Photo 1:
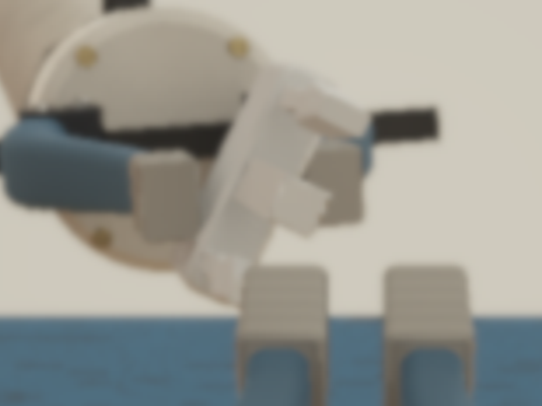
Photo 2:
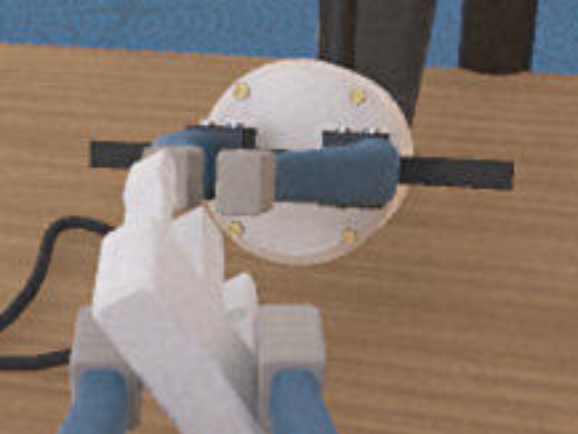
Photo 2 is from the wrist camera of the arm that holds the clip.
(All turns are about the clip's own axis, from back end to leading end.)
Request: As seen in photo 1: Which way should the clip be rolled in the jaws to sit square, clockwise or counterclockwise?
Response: Counterclockwise
